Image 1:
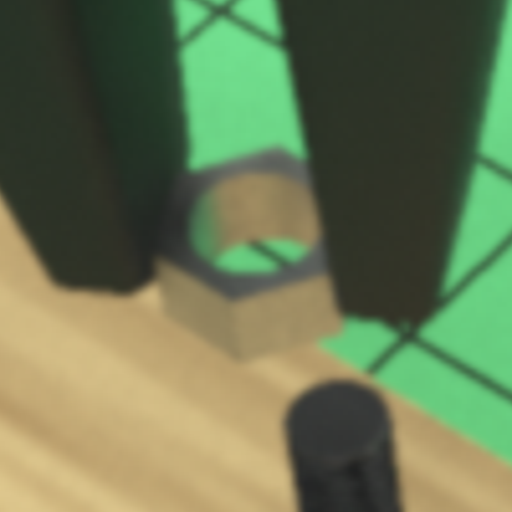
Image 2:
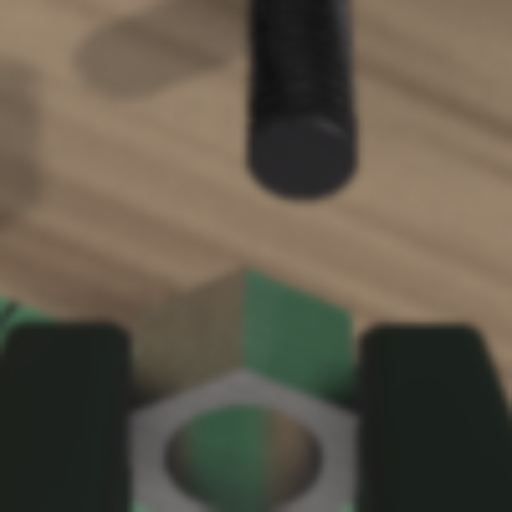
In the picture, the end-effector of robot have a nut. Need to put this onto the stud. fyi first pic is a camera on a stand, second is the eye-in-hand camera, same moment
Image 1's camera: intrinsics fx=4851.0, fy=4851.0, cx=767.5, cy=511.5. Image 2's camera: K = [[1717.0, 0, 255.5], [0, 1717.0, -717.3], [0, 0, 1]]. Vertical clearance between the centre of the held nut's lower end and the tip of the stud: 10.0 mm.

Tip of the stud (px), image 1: (336, 417)
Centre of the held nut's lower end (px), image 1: (265, 288)
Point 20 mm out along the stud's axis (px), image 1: (299, 163)
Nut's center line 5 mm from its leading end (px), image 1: (255, 223)
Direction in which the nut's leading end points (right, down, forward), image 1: [0.02, 0.63, 0.78]
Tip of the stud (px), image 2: (302, 163)
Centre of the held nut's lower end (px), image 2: (244, 348)
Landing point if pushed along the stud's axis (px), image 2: (247, 162)
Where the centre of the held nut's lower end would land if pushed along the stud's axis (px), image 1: (285, 411)
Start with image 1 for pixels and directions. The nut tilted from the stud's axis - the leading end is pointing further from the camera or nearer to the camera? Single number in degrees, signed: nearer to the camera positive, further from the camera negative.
0
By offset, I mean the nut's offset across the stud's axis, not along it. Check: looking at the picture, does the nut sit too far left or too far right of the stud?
Too far left
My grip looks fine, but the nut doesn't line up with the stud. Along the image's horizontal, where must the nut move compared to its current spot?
To the right of it.
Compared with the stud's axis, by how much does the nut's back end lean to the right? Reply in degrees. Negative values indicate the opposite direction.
0
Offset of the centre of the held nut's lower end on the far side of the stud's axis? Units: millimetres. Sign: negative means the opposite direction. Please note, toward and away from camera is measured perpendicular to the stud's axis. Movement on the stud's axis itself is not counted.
+1
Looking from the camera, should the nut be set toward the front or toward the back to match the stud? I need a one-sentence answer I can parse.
It should be set toward the front.
